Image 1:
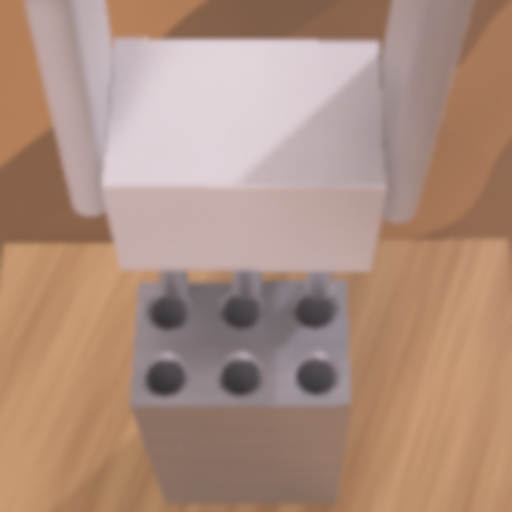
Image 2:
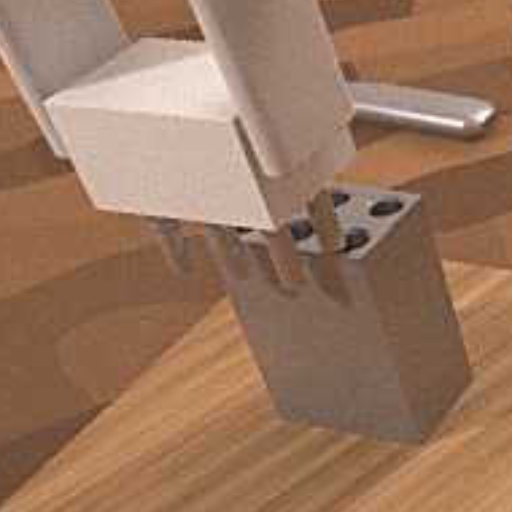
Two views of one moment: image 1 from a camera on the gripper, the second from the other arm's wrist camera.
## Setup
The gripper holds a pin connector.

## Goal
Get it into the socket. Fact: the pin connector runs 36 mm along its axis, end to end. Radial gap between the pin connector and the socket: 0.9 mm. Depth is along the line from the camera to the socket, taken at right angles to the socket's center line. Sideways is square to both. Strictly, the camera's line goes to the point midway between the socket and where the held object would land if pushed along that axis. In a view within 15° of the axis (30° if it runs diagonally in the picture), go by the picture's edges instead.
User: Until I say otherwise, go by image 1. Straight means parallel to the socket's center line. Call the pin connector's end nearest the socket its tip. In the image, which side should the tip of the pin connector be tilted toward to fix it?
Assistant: Right
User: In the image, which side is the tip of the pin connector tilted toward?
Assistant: Left
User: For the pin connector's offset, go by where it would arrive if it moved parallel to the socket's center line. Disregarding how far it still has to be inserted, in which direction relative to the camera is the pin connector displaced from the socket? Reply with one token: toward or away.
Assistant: away
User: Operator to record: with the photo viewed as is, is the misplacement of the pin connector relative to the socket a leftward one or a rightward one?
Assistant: Rightward
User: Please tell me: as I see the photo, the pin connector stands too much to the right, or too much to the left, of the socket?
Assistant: Too much to the right
